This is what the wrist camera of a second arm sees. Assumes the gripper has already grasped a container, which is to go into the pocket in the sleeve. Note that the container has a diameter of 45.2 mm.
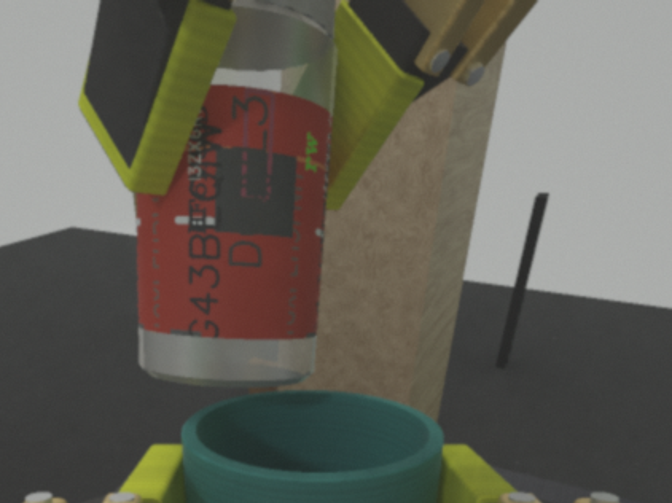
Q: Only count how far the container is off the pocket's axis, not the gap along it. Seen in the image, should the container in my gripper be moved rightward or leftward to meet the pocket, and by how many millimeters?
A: Rightward, 20.7 mm
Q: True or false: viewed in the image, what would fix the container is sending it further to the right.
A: True
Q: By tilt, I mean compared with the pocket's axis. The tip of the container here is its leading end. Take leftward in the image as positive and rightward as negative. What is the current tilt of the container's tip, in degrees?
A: 3°
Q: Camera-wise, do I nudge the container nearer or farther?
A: nearer
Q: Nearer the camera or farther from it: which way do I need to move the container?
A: Nearer the camera.
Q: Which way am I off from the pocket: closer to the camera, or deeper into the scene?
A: Deeper into the scene.
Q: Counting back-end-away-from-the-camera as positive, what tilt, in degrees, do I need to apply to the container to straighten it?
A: -6 degrees
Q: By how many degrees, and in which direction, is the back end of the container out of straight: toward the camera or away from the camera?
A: 6°, away from the camera
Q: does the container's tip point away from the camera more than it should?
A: no
